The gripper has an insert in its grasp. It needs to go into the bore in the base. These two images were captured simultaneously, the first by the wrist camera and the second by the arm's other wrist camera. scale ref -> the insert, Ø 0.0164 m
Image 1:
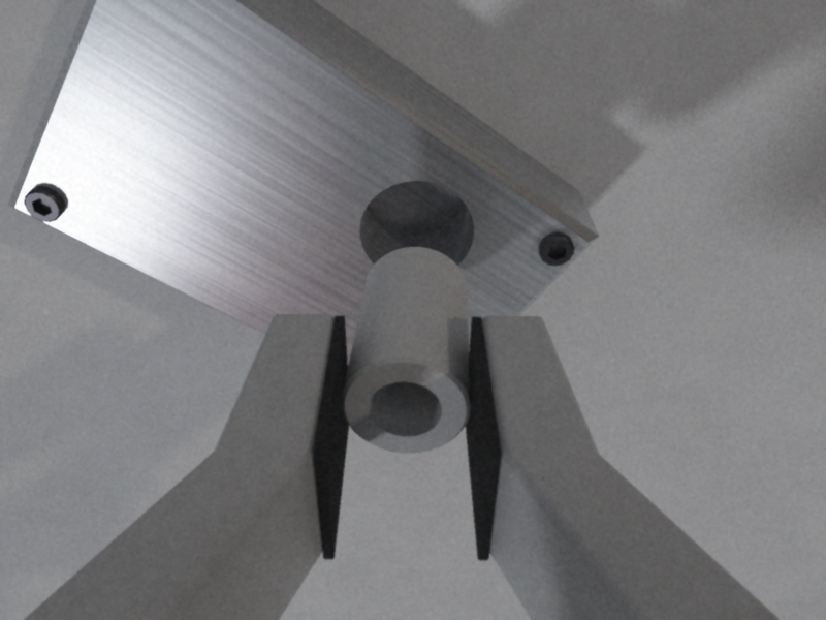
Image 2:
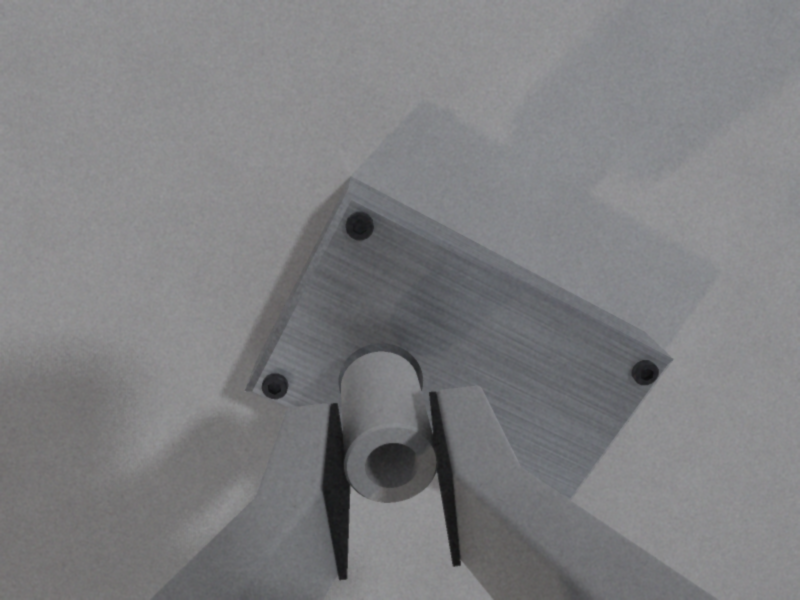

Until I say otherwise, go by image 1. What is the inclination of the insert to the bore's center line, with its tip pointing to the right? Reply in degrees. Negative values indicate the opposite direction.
3
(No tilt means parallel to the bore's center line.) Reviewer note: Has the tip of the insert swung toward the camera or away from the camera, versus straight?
The tip has swung 2° away from the camera.
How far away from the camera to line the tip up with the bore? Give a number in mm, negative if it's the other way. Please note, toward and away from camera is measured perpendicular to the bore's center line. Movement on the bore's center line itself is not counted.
-4.5
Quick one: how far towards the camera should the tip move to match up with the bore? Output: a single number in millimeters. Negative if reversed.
4.5
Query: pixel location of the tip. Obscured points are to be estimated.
[416, 291]
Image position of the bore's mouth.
[416, 233]
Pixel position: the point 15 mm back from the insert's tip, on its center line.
[410, 348]
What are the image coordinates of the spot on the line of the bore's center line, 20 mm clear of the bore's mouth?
[417, 302]
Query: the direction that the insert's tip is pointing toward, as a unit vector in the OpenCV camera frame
[0.05, -0.56, 0.83]
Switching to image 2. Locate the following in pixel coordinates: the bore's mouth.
[381, 382]
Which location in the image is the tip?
[379, 386]
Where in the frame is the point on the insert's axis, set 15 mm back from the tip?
[385, 425]
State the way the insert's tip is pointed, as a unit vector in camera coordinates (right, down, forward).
[-0.10, -0.37, 0.92]
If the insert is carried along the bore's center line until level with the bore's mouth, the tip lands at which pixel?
[379, 364]
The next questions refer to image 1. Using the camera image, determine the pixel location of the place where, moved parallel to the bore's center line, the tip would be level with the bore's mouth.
[415, 255]
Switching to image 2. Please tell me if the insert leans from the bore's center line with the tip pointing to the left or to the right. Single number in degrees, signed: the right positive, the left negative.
-3
